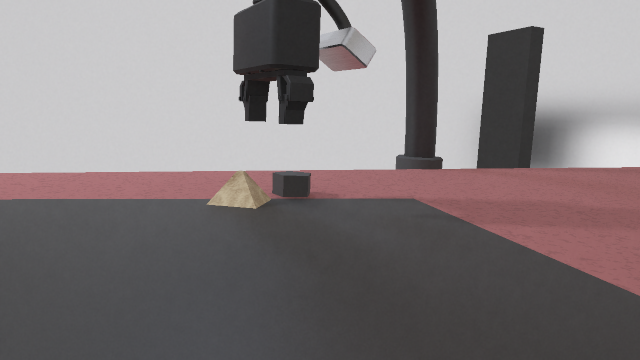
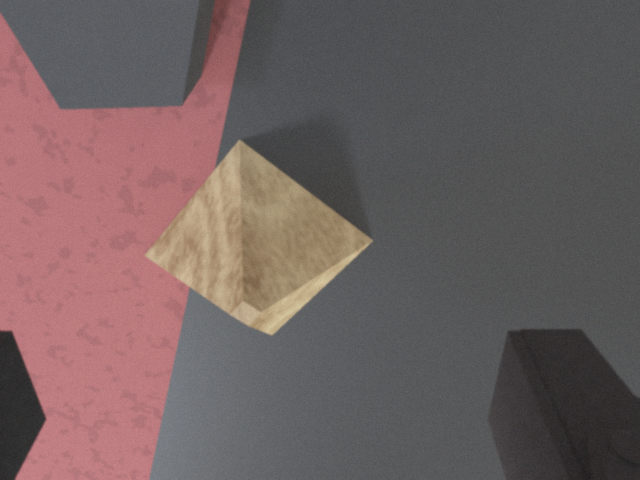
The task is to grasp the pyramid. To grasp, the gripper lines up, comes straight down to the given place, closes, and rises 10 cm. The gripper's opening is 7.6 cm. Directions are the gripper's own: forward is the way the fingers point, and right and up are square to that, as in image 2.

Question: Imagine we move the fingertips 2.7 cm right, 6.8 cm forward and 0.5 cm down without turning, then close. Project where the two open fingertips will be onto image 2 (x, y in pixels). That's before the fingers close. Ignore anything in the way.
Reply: (247, 202) and (527, 202)

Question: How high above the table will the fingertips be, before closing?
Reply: 1.4 cm

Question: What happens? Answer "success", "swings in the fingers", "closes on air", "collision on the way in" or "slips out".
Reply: collision on the way in

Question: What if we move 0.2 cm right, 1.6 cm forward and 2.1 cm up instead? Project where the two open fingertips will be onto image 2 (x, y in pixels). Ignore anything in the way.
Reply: (48, 214) and (500, 213)

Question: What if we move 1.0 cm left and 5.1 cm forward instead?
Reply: (84, 220) and (399, 219)

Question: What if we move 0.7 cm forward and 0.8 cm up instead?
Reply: (36, 311) and (493, 311)

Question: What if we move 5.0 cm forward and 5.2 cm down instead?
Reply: (158, 379) and (421, 379)

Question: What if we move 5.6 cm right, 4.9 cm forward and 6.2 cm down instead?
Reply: (350, 406) and (607, 406)
